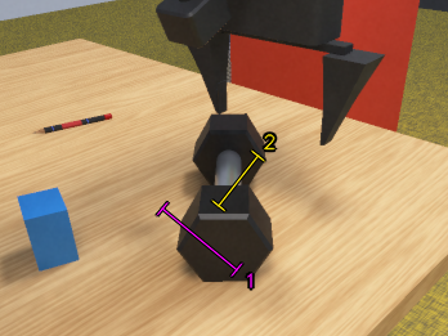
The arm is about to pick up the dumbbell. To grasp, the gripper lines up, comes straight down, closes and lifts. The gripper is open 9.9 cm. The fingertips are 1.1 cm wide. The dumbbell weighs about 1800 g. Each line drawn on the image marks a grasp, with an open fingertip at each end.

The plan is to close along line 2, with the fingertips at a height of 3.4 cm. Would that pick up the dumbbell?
No.
